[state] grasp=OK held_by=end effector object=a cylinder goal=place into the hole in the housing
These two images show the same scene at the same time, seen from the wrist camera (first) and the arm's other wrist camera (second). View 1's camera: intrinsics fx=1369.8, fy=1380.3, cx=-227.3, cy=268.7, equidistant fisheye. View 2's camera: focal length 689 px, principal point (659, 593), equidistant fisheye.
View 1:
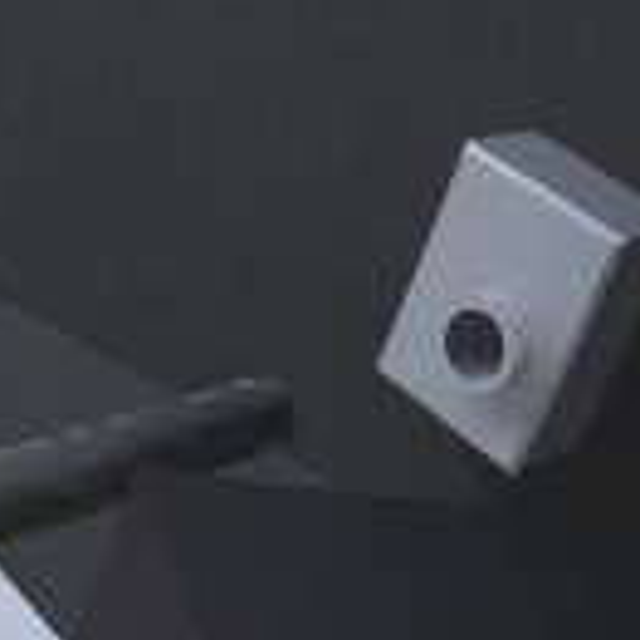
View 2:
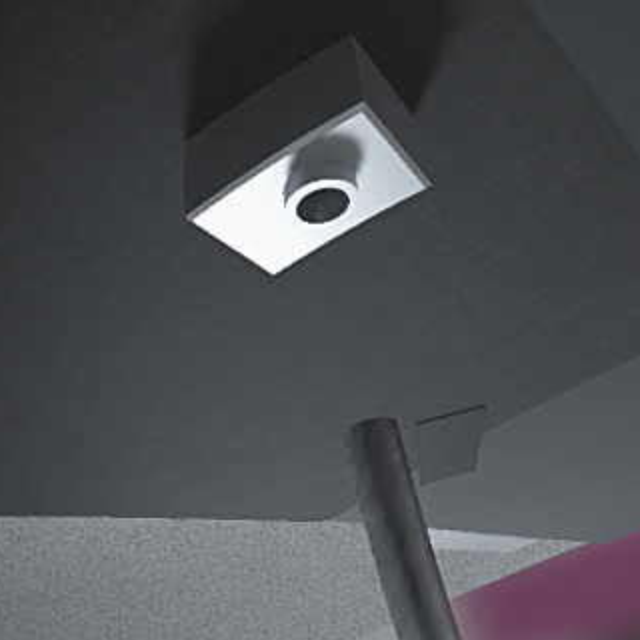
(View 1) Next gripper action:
It's lined up and straight, so slide it straight in.
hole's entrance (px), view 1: (474, 345)
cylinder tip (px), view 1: (266, 414)
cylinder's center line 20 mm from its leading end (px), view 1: (145, 453)
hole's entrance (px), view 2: (322, 206)
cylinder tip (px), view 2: (370, 430)
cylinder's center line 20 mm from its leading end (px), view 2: (403, 553)
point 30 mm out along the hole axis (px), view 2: (347, 341)
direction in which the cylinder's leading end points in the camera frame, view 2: [-0.33, -0.94, 0.05]
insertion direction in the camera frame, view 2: [-0.33, -0.94, 0.05]
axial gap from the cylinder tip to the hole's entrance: 46.2 mm
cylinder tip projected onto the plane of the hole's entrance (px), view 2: (324, 207)
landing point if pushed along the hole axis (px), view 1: (471, 343)

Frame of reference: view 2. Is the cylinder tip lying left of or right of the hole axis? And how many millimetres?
0.3 mm right
